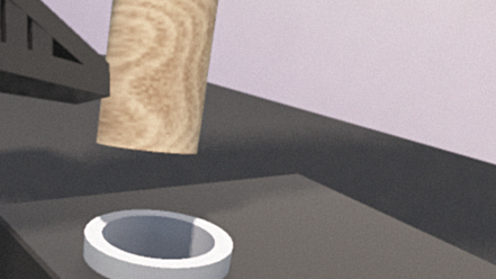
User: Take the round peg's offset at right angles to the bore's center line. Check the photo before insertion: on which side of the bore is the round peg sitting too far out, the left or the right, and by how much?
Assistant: The left, 3.6 mm

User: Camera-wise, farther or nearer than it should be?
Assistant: Farther

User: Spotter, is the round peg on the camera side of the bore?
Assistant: No

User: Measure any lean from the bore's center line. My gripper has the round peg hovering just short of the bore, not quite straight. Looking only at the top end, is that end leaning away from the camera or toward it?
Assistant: Away from the camera.
